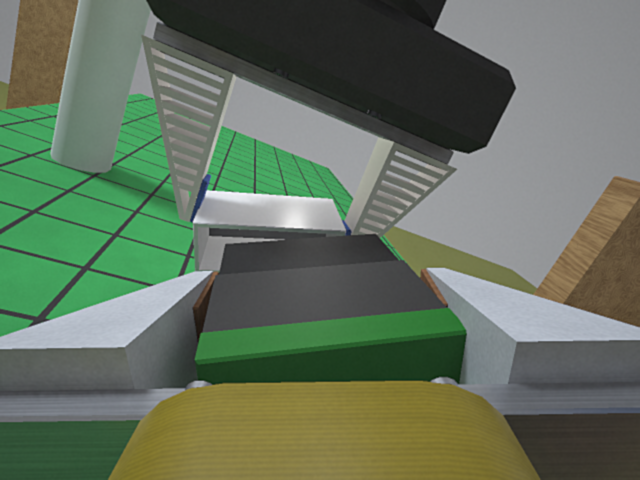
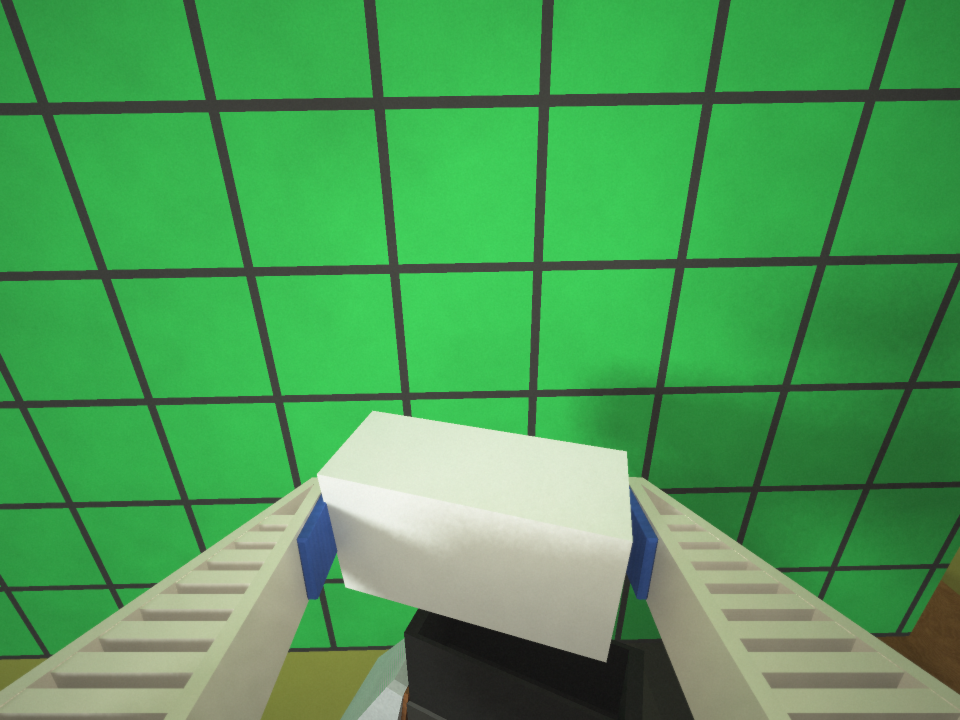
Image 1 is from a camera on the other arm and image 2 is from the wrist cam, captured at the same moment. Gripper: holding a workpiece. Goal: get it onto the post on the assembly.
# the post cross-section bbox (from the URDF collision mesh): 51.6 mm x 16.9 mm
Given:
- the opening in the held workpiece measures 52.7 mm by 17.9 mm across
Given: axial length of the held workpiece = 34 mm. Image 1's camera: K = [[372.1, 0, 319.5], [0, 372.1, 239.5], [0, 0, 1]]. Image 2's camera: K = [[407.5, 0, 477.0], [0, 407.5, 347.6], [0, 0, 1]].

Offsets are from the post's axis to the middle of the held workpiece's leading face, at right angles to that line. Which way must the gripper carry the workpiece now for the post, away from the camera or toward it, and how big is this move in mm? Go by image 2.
Toward the camera, 5 mm.

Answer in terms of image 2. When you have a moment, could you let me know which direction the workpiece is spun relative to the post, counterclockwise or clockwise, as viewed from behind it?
Counterclockwise

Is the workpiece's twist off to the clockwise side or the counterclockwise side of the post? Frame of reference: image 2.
counterclockwise

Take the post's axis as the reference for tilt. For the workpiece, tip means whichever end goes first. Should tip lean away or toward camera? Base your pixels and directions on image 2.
toward

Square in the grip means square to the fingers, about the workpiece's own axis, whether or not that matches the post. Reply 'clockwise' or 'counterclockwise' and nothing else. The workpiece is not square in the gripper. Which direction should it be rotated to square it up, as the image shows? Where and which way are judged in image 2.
counterclockwise

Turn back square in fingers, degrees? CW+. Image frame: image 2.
-16°

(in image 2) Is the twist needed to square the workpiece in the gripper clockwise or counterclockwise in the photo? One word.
counterclockwise

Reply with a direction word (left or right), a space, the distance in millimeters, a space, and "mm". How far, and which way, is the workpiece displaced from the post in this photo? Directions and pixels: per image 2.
left 10 mm
